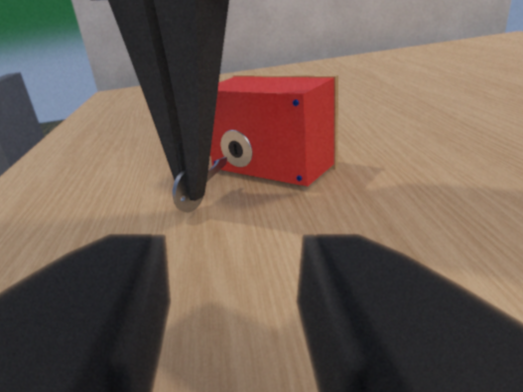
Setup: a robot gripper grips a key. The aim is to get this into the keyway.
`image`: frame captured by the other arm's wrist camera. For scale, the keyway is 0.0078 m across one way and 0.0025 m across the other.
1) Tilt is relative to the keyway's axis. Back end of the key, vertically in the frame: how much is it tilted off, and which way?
8°, down
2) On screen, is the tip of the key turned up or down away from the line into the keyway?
up
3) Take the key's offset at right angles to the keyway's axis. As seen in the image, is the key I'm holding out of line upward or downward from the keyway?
downward
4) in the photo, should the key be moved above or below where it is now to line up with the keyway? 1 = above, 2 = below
1
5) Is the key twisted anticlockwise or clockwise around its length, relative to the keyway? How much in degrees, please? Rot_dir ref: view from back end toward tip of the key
Can't tell exactly from this view: somewhere between 5° clockwise and 27° anticlockwise. I'd look again from closer, or from another side.
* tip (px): (226,158)
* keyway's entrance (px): (235,149)
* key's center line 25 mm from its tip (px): (204,176)
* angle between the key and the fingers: 103°
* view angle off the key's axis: 48°
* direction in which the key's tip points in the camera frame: [0.55, -0.58, 0.60]
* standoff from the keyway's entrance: 13 mm
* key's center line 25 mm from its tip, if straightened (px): (202,171)
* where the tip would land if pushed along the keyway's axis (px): (237,151)
